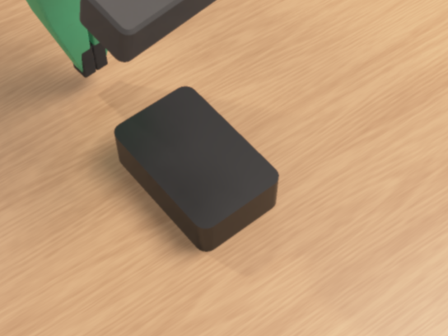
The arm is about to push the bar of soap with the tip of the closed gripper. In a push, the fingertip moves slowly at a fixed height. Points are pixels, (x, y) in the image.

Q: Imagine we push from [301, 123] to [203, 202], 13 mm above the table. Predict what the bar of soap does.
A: It slides, and turns clockwise by about 45° (seen from above).

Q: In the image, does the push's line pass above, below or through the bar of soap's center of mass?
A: Below it

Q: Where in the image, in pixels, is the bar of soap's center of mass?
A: [195, 166]

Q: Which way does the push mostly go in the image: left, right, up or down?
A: left
